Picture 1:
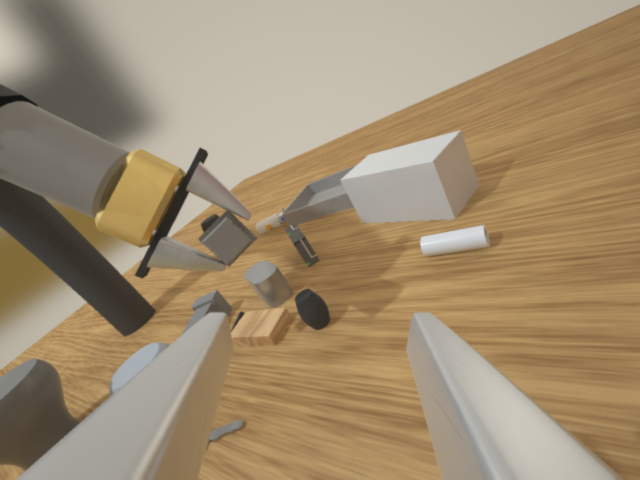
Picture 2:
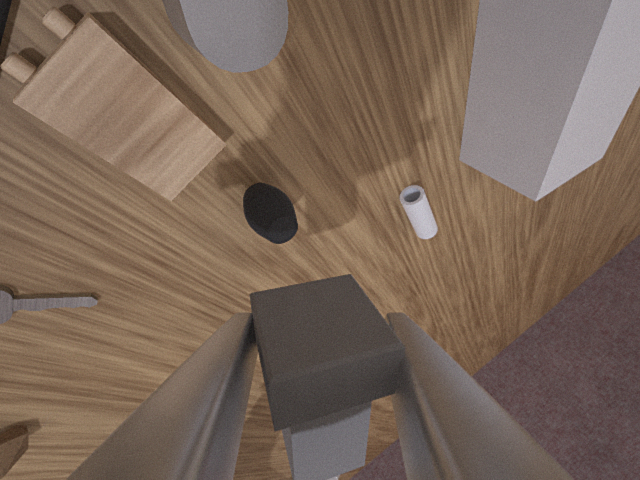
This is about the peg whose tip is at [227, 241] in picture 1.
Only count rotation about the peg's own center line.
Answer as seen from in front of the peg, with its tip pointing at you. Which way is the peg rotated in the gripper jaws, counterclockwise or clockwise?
clockwise

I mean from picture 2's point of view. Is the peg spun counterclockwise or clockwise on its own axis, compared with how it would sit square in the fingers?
counterclockwise

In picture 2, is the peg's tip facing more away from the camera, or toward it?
away

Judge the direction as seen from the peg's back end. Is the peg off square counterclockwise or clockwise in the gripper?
counterclockwise

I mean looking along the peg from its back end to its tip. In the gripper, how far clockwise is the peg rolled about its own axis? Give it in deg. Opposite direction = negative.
-18

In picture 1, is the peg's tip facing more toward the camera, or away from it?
toward
